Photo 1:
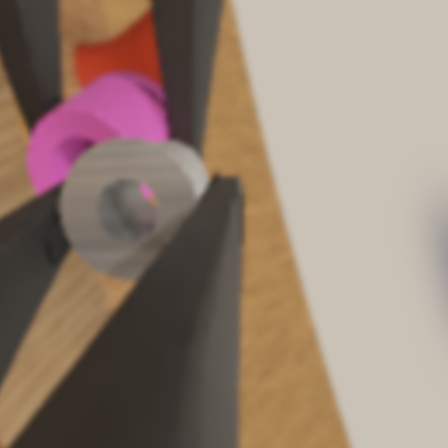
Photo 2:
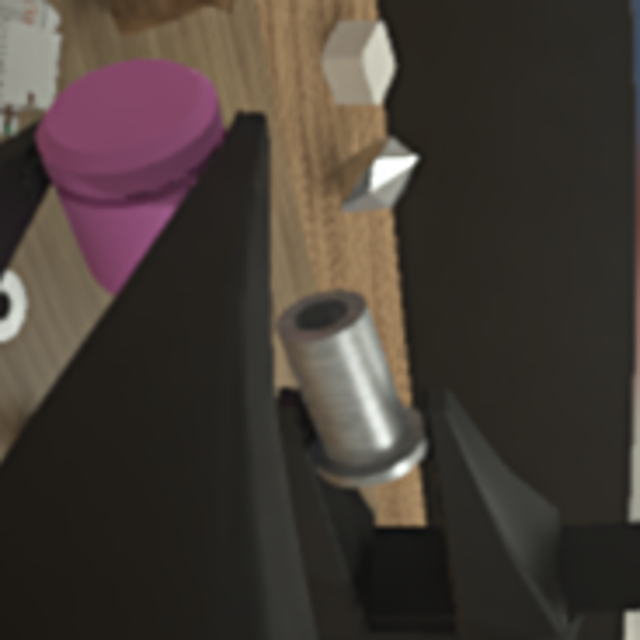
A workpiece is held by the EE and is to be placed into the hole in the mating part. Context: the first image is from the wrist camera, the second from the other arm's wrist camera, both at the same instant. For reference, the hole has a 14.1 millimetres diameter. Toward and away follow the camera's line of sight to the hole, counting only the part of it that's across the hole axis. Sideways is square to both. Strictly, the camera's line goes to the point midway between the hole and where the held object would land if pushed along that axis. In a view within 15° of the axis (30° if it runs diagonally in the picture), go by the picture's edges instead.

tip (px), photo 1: (166, 183)
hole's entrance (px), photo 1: (83, 173)
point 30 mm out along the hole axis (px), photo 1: (1, 252)
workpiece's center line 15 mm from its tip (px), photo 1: (145, 197)
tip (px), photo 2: (320, 314)
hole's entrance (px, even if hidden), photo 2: (166, 241)
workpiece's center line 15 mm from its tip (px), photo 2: (350, 395)
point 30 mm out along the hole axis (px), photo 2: (215, 369)
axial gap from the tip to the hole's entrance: 11 mm
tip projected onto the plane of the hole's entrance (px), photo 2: (308, 261)
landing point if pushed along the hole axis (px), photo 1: (188, 157)
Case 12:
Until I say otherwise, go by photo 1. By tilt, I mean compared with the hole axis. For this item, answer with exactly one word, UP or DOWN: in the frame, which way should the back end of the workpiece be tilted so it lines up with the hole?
DOWN
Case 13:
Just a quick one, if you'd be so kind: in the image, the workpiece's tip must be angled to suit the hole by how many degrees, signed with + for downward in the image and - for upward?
-5°
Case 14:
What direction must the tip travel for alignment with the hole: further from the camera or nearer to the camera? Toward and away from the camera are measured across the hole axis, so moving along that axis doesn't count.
further
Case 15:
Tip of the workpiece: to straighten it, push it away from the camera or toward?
Toward
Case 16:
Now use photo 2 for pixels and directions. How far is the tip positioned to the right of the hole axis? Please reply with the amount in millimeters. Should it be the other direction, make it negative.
18
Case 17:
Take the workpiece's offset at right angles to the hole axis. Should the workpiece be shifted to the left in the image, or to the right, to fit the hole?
It should be shifted to the left.
